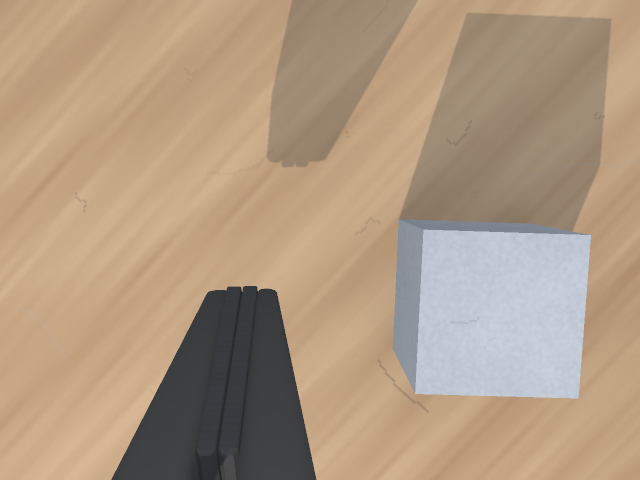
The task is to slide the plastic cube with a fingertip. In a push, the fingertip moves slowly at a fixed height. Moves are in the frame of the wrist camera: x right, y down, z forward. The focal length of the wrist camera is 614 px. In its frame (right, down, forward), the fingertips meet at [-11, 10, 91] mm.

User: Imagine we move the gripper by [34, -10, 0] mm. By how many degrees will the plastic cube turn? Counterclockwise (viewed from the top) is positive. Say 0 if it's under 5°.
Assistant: -26

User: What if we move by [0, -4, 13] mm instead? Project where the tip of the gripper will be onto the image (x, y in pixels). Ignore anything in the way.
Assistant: [254, 276]
